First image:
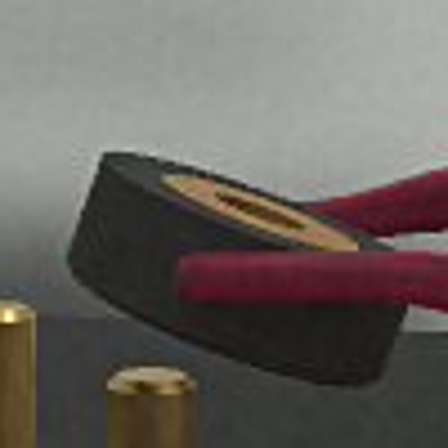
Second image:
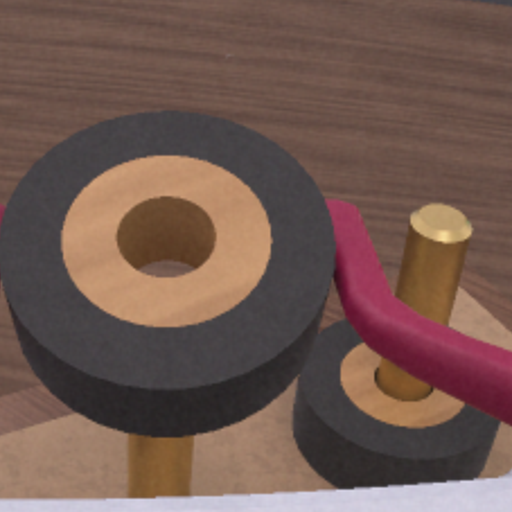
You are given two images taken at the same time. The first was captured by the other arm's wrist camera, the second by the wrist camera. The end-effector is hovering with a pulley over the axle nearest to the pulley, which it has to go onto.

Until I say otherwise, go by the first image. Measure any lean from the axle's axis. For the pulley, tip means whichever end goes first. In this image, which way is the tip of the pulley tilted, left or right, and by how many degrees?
Left, 20 degrees
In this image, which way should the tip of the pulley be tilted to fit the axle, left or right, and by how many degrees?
Right, 20 degrees
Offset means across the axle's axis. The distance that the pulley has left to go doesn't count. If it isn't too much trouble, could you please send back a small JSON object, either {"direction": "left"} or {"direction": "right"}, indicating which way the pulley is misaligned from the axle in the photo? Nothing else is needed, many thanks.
{"direction": "right"}
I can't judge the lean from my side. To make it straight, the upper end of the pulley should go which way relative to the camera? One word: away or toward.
away
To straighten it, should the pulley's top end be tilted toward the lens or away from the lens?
Away from the lens, 2 degrees.
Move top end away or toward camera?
away
